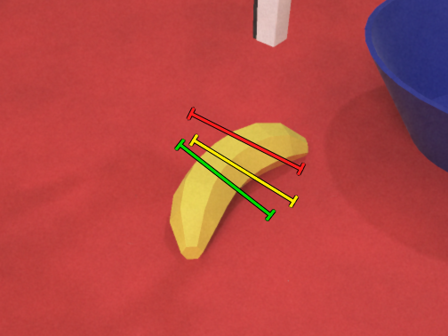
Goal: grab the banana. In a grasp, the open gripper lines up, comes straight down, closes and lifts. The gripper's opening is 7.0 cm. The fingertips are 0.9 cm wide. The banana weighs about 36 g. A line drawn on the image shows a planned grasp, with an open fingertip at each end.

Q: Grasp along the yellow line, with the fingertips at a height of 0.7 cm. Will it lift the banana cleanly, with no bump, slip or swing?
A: Yes
